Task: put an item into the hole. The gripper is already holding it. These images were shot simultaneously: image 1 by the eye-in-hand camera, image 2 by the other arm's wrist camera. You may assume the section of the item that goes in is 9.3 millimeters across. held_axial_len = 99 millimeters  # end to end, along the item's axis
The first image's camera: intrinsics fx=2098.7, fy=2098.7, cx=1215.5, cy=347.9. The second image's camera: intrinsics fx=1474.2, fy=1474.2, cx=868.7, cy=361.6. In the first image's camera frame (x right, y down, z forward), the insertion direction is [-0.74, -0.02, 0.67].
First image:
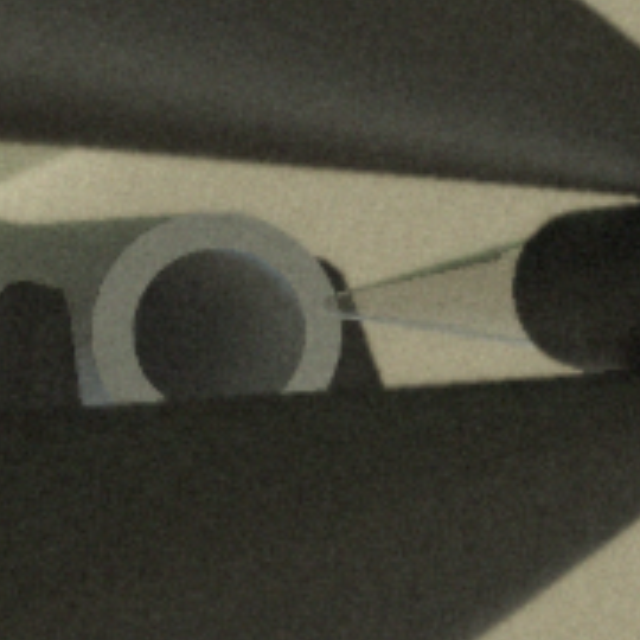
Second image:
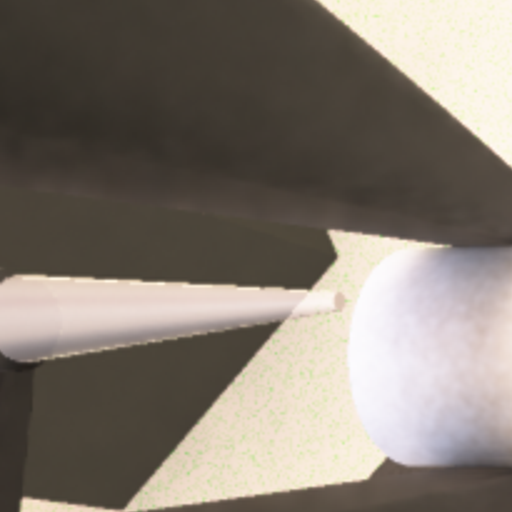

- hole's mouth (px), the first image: (221, 332)
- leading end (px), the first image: (334, 305)
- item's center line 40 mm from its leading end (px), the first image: (575, 290)
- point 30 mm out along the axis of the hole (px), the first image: (389, 337)
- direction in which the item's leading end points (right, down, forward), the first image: [-0.71, 0.01, 0.70]
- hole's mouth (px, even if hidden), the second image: (417, 356)
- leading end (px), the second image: (339, 301)
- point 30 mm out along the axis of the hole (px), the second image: (160, 357)
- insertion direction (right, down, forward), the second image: [0.95, 0.00, -0.30]
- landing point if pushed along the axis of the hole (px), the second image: (427, 300)
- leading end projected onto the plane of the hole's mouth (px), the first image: (282, 304)
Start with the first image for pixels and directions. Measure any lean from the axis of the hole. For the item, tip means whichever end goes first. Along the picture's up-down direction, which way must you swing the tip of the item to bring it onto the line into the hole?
Upward
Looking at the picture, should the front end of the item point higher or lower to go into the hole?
higher
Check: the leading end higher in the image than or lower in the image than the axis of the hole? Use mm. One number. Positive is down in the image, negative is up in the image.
-2.5
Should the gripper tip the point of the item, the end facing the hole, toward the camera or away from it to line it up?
Toward the camera
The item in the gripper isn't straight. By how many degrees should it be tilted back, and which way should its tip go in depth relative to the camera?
2°, tip toward the camera
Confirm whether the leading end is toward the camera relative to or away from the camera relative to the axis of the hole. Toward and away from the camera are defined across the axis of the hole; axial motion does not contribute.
away
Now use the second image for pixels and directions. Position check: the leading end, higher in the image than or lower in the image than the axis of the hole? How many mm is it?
higher, 5.4 mm
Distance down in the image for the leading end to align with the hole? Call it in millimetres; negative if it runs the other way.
5.4
